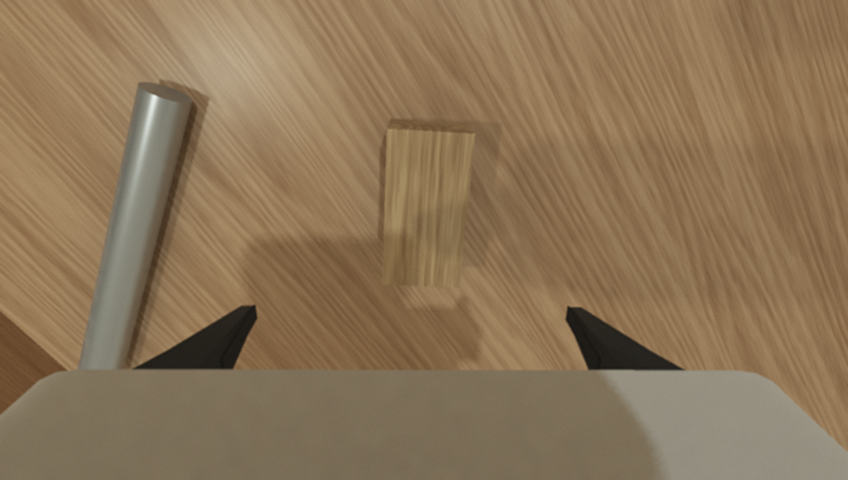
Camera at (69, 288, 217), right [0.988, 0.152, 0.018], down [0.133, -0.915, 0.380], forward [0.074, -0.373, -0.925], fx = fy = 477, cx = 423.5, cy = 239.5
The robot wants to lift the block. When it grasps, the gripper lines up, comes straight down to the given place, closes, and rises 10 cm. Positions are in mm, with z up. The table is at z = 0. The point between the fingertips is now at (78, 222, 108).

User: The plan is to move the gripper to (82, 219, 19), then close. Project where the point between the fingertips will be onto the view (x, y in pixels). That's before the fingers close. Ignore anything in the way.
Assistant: (420, 213)

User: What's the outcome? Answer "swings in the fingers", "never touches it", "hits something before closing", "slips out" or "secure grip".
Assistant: secure grip
